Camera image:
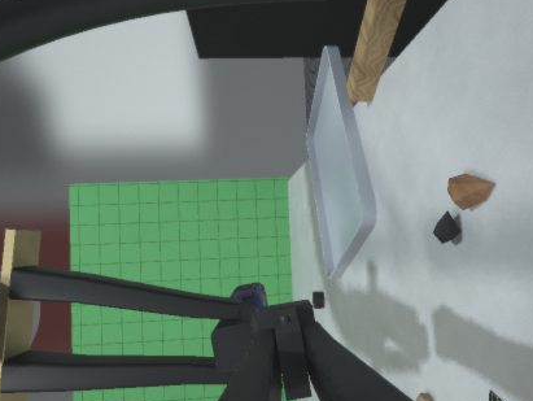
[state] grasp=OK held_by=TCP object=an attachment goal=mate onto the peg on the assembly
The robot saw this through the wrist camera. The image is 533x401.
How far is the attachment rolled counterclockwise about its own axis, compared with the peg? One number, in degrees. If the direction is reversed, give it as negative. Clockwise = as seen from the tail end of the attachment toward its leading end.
-2
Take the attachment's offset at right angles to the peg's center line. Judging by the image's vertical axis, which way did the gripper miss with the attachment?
Up
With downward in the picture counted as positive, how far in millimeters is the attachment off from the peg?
-9 mm
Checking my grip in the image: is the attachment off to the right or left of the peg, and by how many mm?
Right, 25 mm
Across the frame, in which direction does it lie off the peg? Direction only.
right
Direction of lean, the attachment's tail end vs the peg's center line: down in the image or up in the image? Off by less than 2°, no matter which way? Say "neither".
neither
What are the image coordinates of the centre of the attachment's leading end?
[287, 330]
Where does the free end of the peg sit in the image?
[234, 347]
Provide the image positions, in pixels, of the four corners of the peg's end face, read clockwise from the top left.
[209, 330], [251, 321], [259, 365], [216, 373]
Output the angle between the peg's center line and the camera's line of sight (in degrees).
17°
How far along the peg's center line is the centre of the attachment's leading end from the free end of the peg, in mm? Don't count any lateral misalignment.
6 mm
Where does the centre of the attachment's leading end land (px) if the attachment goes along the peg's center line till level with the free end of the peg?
[286, 327]
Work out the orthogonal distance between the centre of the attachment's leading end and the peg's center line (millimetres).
27 mm
